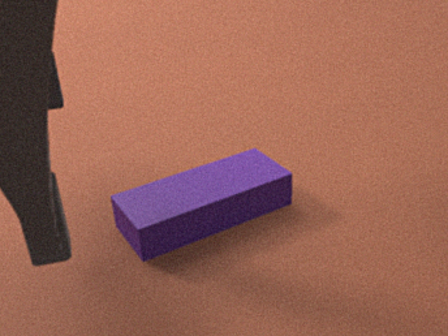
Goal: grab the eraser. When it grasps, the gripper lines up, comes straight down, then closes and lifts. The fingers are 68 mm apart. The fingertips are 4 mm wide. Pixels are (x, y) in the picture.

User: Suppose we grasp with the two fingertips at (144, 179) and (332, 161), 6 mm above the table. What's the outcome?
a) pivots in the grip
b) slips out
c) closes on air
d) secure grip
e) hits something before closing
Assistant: b
